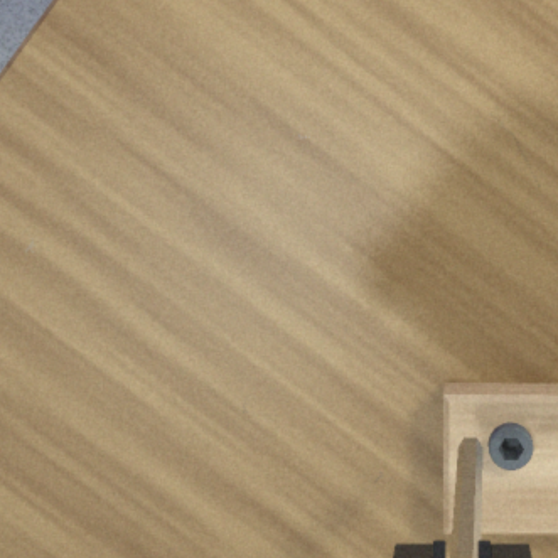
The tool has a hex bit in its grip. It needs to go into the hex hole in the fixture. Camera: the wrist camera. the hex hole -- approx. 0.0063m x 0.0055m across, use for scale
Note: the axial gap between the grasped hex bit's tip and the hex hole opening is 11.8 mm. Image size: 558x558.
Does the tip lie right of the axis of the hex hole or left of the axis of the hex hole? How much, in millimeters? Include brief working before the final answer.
Tip at (470, 446), hex hole at (511, 449)
Gap along the axis ≈ 11.8 mm
Pushed straight in, it lands at (470, 426)
Its miss has a component of 39.1 px left
Scale that way ≈ 4.17 px/mm
Offset = 39.1 / 4.17 = 9.4 mm
=> Left, 9.4 mm

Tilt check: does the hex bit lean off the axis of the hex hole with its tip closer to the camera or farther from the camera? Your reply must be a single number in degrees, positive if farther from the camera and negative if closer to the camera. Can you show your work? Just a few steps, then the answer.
If it were straight, the hex bit would be seen about 23° from end-on
It's seen about 27° from end-on
Its tail end leans 27 - 23 = 4° farther from the camera, so its tip points closer to the camera
=> -4

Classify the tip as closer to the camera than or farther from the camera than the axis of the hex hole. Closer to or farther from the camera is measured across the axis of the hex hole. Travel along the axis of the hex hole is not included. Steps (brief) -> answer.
Tip at (470, 446), hex hole at (511, 449)
Gap along the axis ≈ 11.8 mm
Pushed straight in, it lands at (470, 426)
Its miss has a component of 25.2 px closer to the camera
Scale that way ≈ 4.06 px/mm
Offset = 25.2 / 4.06 = 6.2 mm
=> Closer
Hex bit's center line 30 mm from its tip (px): (467, 520)
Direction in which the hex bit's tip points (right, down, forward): [0.05, -0.15, 0.99]
